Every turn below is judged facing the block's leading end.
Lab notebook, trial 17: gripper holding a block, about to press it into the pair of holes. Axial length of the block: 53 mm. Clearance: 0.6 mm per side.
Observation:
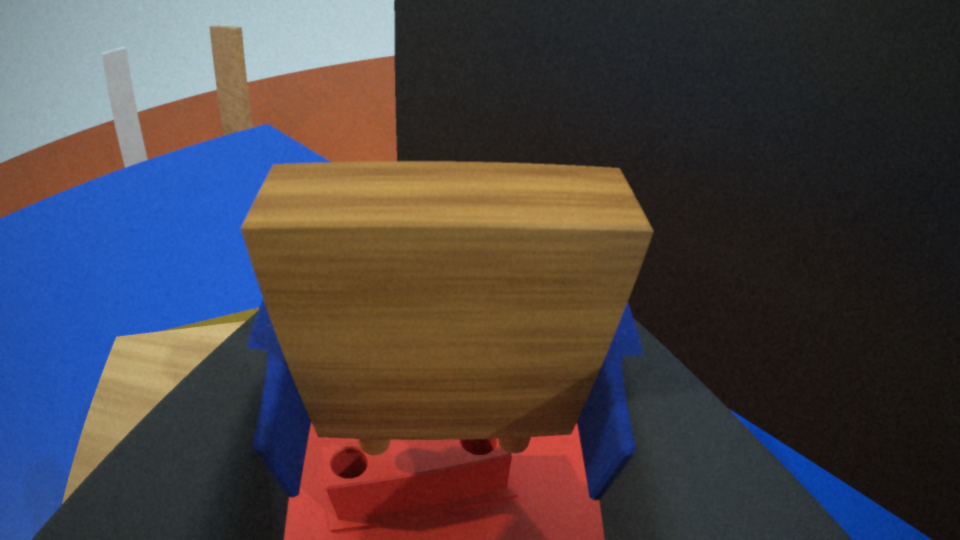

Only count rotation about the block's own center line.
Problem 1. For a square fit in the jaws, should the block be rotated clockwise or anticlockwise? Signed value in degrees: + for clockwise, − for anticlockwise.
-1
